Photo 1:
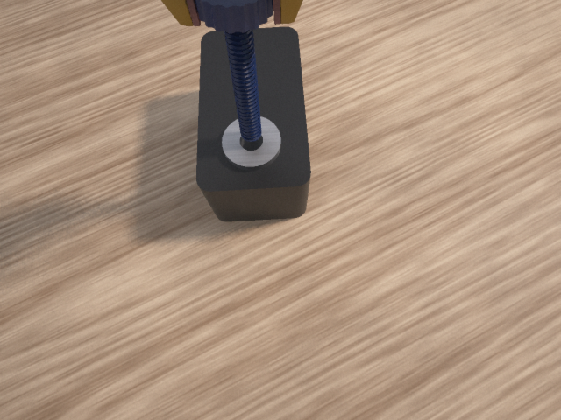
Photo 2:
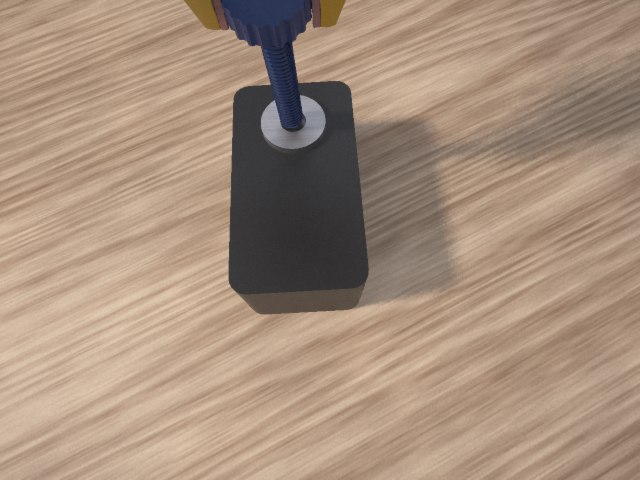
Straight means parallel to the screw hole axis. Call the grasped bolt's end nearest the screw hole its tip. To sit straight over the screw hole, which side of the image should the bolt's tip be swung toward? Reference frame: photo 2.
Left
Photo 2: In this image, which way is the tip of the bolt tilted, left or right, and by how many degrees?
Right, 2 degrees
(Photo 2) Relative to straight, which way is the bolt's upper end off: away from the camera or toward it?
Its upper end is off toward the camera.
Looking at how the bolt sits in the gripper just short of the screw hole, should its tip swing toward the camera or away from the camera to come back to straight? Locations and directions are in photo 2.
Its tip should swing 8° toward the camera.
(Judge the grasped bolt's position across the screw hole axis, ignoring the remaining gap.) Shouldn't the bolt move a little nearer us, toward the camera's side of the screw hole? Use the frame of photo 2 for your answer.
No
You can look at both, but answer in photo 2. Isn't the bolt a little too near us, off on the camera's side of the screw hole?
Yes
